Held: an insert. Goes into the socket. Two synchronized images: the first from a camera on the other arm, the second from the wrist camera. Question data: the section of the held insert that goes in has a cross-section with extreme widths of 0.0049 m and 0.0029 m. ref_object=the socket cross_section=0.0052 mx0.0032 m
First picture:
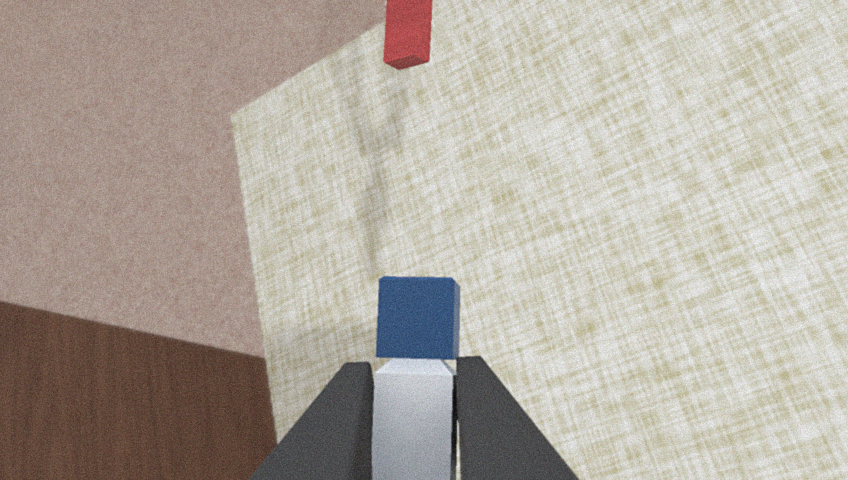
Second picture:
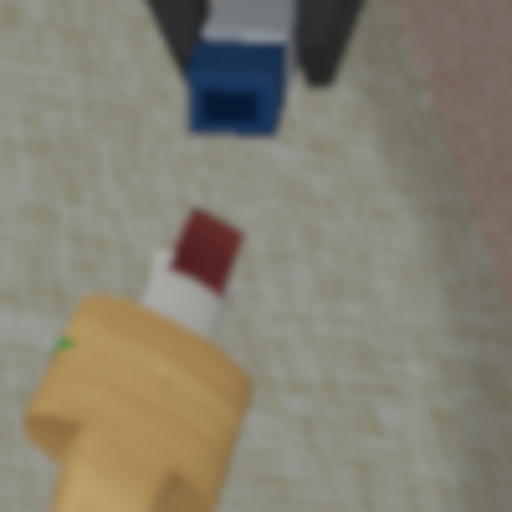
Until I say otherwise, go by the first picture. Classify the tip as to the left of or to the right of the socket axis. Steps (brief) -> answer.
Tip at (406, 62), socket at (421, 279)
Gap along the axis ≈ 26.1 mm
Pushed straight in, it lands at (398, 278)
Its miss has a component of 22.7 px left
Scale that way ≈ 8.75 px/mm
Offset = 22.7 / 8.75 = 2.6 mm
So: left
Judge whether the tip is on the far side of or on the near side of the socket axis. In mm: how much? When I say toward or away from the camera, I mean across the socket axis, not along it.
0.1 mm to the far side
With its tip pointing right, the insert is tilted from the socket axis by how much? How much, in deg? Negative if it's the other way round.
-1
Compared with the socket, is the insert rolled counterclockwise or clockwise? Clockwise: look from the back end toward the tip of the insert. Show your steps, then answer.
Across its tip, its midline runs from (390, 66) to (422, 58)
Matched to the socket, that would run from (386, 62) to (426, 62)
So it's rolled about 29° clockwise
So: clockwise
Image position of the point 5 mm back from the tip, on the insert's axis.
(408, 23)
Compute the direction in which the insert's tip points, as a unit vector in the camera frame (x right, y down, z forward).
[-0.05, 0.99, -0.16]
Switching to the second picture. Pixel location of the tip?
(212, 231)
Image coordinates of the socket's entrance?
(230, 107)
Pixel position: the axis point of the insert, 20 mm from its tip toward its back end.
(164, 352)
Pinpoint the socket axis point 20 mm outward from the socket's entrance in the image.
(194, 200)
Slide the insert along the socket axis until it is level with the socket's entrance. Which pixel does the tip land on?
(257, 105)
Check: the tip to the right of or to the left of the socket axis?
right
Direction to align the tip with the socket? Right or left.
left
